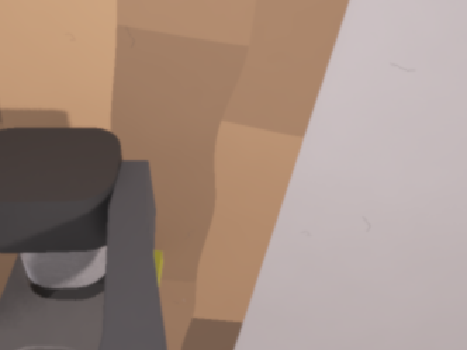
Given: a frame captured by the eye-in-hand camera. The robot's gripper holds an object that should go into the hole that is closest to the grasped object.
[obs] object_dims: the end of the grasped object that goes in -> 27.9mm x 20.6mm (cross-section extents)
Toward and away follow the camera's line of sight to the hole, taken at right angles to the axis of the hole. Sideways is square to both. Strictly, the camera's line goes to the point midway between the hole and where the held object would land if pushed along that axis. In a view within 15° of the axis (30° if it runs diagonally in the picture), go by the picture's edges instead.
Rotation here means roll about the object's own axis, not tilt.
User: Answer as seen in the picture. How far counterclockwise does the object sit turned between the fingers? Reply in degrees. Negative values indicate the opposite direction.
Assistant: 5
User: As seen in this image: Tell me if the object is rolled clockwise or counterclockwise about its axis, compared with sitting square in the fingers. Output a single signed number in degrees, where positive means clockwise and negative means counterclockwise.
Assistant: -5
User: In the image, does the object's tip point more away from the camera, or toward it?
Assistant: away
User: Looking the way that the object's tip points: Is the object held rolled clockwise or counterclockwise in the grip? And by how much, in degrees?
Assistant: counterclockwise, 5°
